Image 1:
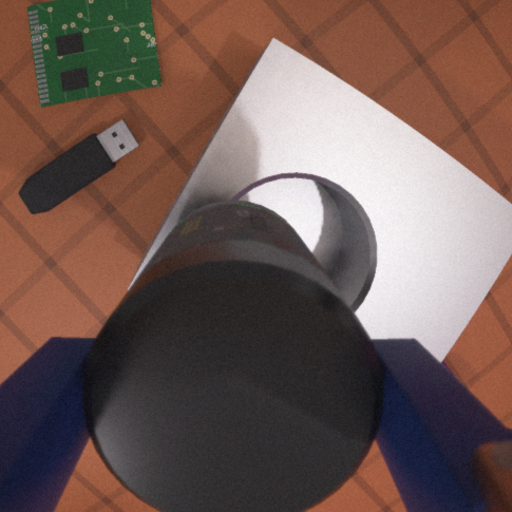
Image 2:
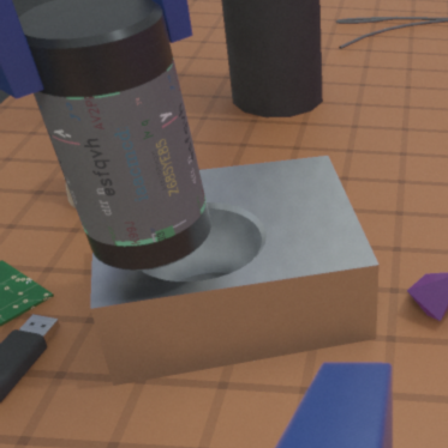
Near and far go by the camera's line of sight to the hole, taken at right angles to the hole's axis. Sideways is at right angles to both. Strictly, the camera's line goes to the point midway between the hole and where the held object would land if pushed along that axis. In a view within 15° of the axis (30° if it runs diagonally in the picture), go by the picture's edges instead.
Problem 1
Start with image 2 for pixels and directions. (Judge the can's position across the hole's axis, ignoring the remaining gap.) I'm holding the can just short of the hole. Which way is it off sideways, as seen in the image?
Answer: Left.

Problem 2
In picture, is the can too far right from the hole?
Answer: No

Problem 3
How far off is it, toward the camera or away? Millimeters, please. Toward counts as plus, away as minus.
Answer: +10.8 mm

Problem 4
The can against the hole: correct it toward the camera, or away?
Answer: away

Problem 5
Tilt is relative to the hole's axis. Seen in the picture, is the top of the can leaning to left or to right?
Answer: left

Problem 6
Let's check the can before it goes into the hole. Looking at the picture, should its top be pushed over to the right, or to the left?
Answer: Right

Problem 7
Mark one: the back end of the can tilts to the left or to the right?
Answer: left
